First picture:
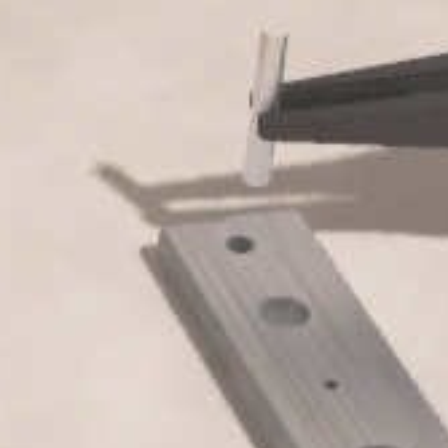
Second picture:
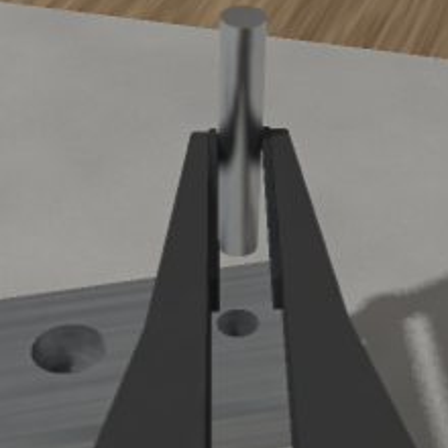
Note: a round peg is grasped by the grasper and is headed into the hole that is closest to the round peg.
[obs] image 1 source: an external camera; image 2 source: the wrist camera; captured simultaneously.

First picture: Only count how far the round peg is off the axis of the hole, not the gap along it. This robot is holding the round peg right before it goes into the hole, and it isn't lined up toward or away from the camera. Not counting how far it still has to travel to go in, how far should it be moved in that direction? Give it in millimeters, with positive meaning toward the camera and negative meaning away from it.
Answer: +0.6 mm
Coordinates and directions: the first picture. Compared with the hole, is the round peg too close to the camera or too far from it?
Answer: Too far
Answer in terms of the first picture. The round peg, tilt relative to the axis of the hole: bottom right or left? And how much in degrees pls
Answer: left, 3°
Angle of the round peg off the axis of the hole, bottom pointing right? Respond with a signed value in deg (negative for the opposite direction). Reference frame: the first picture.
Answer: -3
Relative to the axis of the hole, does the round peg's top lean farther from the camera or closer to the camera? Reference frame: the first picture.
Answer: farther
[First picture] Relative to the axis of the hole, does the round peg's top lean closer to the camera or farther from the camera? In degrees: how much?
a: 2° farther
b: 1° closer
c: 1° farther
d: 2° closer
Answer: a
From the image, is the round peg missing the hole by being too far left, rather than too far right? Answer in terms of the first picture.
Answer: No
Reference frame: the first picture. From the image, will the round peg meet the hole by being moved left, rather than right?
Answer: Yes
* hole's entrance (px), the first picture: [239, 244]
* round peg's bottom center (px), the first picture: [256, 179]
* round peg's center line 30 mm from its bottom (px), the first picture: [271, 59]
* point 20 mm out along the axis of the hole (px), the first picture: [245, 168]
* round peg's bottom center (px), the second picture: [237, 243]
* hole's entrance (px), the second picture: [237, 323]
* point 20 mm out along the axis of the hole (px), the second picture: [236, 216]
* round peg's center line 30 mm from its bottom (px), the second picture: [242, 65]
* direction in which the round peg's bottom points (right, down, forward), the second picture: [-0.02, 0.81, 0.58]
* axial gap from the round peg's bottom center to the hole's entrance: 0.0171 m
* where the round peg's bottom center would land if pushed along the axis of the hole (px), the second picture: [238, 334]
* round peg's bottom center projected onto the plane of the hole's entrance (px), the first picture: [251, 244]
